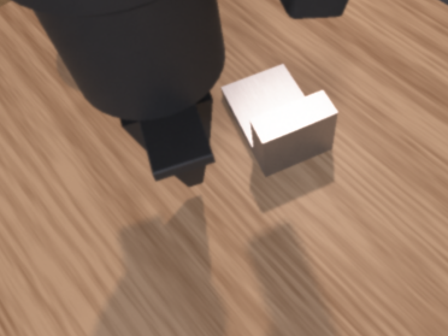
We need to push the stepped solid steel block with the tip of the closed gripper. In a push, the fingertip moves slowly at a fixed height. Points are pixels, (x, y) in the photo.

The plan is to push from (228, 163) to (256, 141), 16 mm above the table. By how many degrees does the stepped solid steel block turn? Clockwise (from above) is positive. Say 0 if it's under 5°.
0
